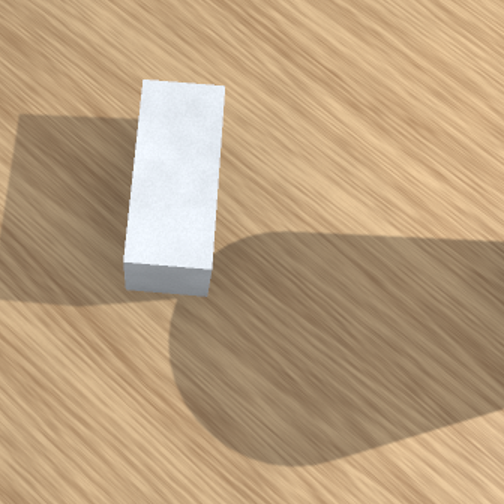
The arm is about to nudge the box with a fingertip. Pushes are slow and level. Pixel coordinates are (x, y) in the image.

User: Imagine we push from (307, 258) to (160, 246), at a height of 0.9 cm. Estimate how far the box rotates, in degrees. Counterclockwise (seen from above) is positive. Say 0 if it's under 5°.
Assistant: -33
